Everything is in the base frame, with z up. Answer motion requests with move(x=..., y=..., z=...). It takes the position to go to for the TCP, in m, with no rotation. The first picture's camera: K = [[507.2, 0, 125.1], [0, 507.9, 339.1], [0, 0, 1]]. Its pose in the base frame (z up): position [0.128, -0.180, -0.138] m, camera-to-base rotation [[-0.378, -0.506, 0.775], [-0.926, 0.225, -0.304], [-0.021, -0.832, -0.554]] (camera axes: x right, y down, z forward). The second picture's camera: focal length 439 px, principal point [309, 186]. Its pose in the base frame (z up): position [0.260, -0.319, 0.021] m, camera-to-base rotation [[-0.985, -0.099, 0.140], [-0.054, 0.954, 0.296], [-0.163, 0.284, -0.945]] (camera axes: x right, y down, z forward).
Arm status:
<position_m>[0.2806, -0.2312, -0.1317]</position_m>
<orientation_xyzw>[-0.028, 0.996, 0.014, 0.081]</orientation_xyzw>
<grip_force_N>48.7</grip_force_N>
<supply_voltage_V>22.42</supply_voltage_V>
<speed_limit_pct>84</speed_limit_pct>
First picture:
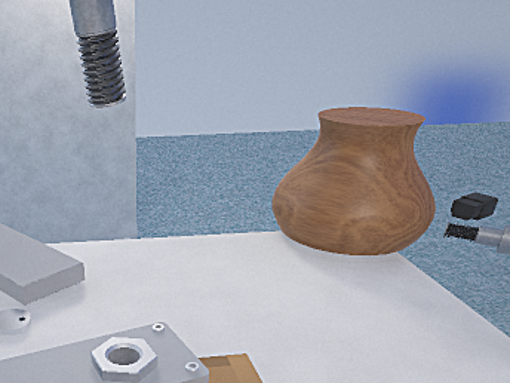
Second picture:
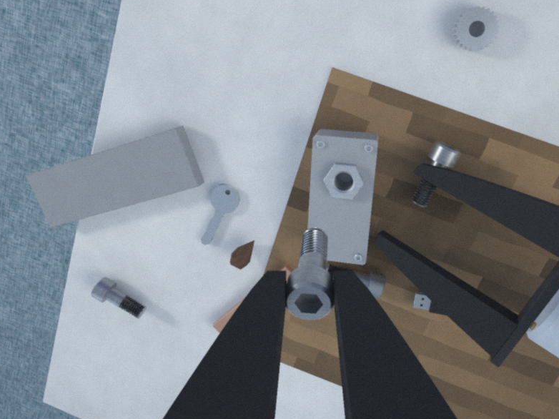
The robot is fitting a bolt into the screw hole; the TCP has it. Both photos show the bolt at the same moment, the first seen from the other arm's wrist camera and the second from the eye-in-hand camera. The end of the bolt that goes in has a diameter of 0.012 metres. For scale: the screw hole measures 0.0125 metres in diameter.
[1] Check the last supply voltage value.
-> 22.42 V

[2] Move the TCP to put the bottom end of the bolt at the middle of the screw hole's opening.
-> move(x=0.2759, y=-0.2325, z=-0.2214)

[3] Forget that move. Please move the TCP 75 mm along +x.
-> move(x=0.3556, y=-0.2312, z=-0.1317)
